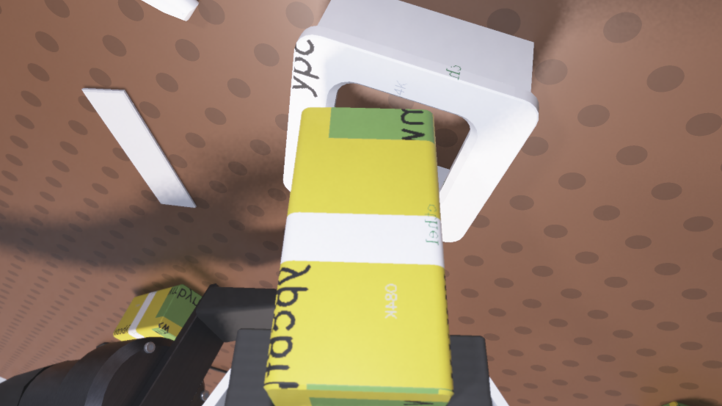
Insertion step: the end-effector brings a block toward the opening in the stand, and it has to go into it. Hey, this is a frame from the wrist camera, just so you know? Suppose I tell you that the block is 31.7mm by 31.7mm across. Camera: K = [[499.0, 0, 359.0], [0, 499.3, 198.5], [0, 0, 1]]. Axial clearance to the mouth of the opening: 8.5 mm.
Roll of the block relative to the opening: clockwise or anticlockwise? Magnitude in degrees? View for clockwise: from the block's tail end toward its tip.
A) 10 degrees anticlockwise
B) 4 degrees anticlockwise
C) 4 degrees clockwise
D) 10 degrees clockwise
A
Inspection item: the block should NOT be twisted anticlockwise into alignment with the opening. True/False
True
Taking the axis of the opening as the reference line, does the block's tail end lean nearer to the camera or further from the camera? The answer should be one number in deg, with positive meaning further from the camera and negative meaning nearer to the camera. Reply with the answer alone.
1
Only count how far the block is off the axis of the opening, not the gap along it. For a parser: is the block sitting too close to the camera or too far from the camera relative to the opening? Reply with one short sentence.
It is too close to the camera.
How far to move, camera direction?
7.0 mm away from the camera.
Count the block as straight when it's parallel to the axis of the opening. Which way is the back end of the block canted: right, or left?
It's canted right.
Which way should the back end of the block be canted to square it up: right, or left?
It should be canted left.
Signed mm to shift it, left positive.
-6.2 mm
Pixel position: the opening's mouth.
(390, 152)
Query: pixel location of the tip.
(366, 150)
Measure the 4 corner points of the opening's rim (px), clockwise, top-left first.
(337, 83), (475, 126), (433, 208), (320, 172)
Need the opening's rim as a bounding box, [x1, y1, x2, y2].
[320, 83, 475, 208]
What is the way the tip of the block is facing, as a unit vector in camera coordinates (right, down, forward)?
[0.03, -0.82, 0.57]
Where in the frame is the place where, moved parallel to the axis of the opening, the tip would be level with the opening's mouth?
(374, 128)
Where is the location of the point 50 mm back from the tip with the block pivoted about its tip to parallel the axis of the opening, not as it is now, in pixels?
(307, 325)
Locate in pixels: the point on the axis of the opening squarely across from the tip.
(383, 174)
